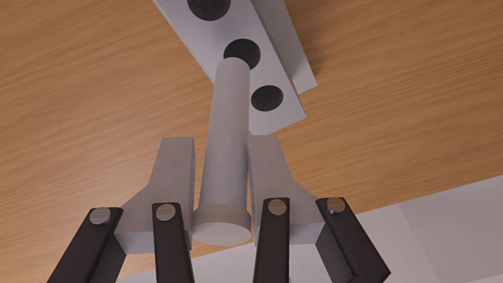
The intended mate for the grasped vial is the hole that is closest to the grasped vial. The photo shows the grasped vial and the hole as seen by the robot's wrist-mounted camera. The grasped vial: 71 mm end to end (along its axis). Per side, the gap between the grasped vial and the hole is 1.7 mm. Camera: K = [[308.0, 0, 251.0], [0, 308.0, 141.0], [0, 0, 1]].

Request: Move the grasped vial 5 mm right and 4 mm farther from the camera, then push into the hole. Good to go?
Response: No. Tilt the grasped vial's tail end 8.9° right and 4.6° closer to the camera, pivoting on its leading end. Then make that move, and slide it straight in.
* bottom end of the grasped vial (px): (233,69)
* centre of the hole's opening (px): (242,56)
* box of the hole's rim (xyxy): [223, 38, 260, 72]
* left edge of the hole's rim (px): (223,59)
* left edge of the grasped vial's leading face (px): (218,71)
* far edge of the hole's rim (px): (244,72)
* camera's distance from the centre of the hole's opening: 14.8 cm
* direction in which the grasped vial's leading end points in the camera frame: [0.01, -0.78, 0.62]
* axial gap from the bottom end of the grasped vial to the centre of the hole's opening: 16 mm
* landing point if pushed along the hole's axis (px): (230,50)
